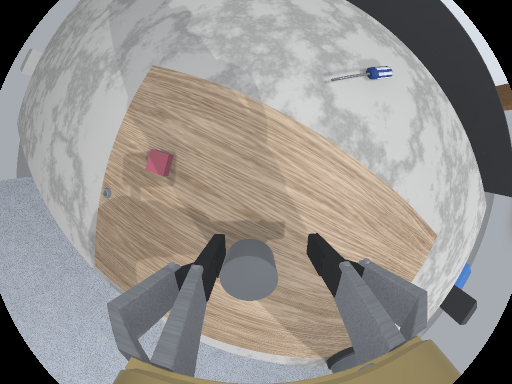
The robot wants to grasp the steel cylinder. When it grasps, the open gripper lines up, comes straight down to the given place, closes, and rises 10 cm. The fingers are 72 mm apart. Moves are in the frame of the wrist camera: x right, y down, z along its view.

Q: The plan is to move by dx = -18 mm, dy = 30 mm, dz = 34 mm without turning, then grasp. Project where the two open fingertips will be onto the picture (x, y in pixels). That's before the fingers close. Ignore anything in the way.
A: (216, 259) and (281, 260)

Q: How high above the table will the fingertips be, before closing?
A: 11 mm

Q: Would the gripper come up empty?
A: No.
